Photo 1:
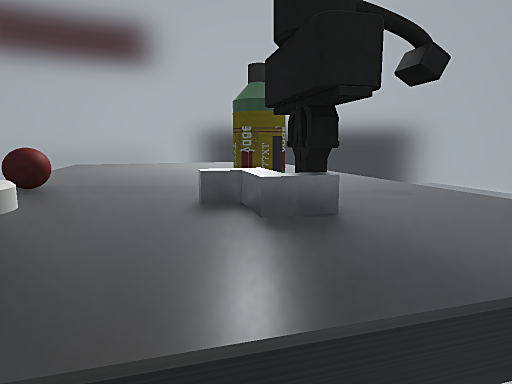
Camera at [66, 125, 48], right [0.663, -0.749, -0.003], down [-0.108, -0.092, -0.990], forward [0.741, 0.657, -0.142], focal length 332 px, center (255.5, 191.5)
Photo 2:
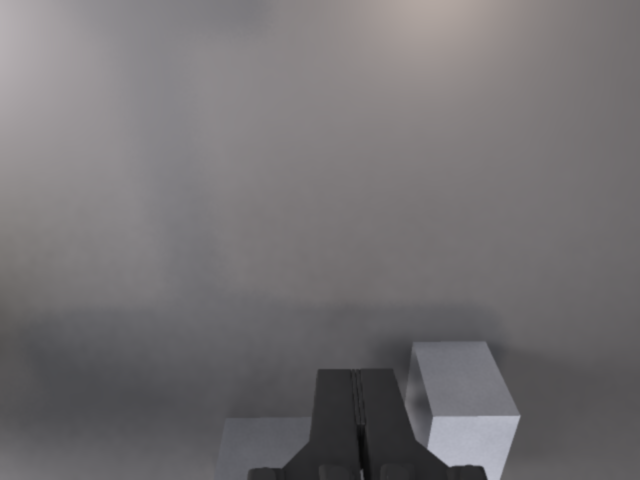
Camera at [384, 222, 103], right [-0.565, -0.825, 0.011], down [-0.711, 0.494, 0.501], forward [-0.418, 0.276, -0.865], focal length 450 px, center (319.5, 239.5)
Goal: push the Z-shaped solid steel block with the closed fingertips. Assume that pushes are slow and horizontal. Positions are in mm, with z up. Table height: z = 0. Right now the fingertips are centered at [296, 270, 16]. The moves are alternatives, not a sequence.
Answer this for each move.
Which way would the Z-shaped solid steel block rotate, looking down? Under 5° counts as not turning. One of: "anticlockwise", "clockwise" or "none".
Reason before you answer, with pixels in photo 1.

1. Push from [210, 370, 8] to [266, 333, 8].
Center of mass: [261, 188]
Path: [148, 193] to [229, 190]
Looking along the push, its line passes 35 mm left of the center of mass.
Pushing on the left turns it clockwise.
Answer: clockwise

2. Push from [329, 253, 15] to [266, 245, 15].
Center of mass: [261, 188]
Path: [347, 183] to [317, 192]
Looking along the push, its line passes 48 mm left of the center of mass.
Pushing on the left turns it clockwise.
Answer: clockwise

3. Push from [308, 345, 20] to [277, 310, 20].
Center of mass: [261, 188]
Path: [251, 172] to [257, 177]
The line of the push goes through the center of mass.
That leaves almost no lever to turn it.
Answer: none

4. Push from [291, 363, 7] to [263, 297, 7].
Center of mass: [261, 188]
Path: [227, 186] to [258, 196]
The line of the push goes through the center of mass.
That leaves almost no lever to turn it.
Answer: none

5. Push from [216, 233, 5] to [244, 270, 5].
Center of mass: [261, 188]
Path: [289, 221] to [269, 206]
The line of the push goes through the center of mass.
That leaves almost no lever to turn it.
Answer: none

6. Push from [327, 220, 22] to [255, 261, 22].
Center of mass: [261, 188]
Path: [385, 177] to [288, 181]
Looking along the push, its line passes 31 mm left of the center of mass.
Pushing on the left turns it clockwise.
Answer: clockwise
